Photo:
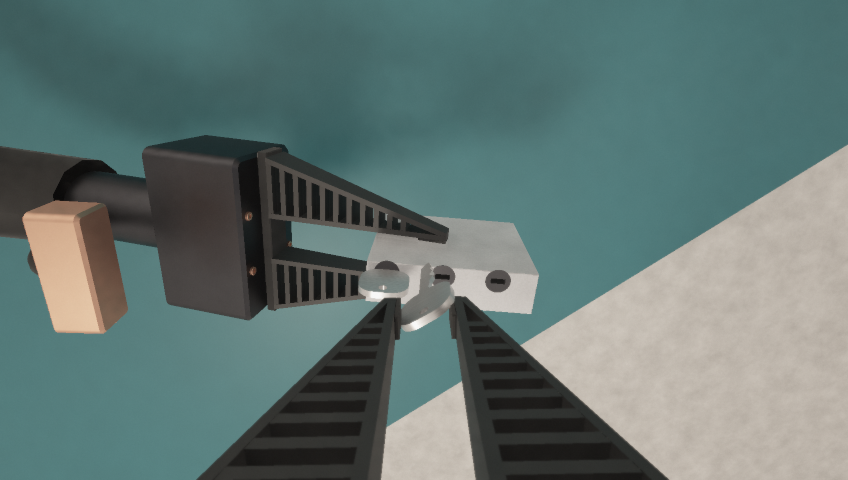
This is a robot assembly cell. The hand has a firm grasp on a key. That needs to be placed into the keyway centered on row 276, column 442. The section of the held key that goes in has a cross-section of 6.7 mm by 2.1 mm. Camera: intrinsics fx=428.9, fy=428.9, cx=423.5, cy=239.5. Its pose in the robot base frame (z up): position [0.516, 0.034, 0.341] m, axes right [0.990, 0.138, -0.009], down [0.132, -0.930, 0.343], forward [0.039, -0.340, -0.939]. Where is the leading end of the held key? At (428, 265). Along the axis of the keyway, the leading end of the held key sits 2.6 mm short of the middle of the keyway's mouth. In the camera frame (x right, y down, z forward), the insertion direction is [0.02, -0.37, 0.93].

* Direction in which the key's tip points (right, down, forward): [0.03, -0.30, 0.95]
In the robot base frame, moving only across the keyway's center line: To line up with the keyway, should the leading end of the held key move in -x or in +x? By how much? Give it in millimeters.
+x, 8 mm
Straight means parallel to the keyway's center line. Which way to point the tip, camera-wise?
Toward the camera.
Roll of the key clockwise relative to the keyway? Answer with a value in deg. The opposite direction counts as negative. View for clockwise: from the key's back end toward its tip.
-37
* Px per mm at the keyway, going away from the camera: 1.8
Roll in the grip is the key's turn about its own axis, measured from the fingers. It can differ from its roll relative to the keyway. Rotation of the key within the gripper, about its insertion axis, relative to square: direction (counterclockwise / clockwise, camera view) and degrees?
counterclockwise, 31°
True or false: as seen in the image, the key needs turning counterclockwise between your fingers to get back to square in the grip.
False
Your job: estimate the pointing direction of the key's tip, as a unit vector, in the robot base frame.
[0.02, -0.05, -1.00]
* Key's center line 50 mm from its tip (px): (426, 312)
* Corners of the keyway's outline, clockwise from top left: (435, 273), (450, 274), (449, 279), (434, 278)
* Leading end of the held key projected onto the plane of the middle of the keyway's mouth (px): (428, 262)
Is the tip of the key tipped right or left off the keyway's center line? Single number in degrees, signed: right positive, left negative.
0
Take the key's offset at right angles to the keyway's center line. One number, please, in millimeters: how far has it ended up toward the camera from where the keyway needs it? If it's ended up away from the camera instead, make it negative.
+8 mm
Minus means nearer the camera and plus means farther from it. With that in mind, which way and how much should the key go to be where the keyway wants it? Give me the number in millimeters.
+8 mm
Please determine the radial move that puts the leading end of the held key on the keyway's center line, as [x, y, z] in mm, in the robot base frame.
[7.9, -6.5, -0.1]
